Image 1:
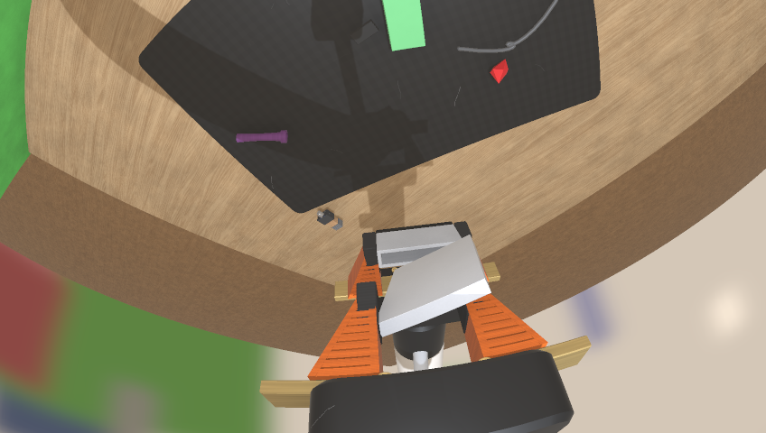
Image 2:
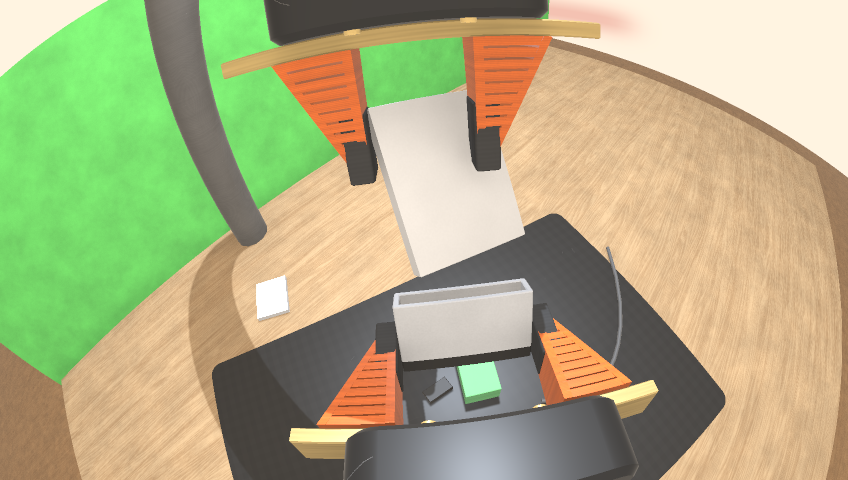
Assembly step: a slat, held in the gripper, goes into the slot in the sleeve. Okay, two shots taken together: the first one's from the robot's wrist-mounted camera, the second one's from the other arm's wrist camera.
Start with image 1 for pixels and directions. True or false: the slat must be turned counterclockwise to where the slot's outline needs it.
False

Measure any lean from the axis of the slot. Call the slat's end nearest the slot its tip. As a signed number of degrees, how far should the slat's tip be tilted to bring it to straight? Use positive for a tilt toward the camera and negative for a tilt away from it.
+13°

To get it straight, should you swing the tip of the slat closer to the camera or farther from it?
closer

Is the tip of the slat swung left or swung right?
It's swung right.

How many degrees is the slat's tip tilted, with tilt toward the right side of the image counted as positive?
8°

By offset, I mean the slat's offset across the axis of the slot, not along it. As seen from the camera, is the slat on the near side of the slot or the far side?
near

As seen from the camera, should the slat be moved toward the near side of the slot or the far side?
far

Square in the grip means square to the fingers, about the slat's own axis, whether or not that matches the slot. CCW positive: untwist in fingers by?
-22°

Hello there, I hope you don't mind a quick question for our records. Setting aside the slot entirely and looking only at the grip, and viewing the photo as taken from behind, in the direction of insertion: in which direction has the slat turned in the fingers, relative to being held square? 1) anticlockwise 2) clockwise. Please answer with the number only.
1
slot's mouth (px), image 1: [421, 254]
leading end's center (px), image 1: [434, 257]
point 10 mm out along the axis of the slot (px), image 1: [423, 262]
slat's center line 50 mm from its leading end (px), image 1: [432, 295]
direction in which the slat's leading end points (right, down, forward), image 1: [0.17, -0.21, 0.96]
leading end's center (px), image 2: [472, 254]
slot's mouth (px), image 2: [462, 292]
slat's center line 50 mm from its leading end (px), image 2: [436, 132]
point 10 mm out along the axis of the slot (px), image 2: [460, 269]
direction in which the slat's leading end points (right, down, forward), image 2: [0.29, 0.95, 0.13]
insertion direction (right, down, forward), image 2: [0.11, 0.94, 0.32]
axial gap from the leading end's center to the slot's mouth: 14 mm
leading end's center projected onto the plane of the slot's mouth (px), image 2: [474, 285]
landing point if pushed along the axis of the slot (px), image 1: [430, 246]

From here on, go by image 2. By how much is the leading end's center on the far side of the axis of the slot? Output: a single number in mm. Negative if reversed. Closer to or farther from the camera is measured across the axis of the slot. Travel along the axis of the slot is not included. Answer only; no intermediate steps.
+6

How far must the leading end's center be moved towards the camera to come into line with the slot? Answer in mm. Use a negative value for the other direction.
+6
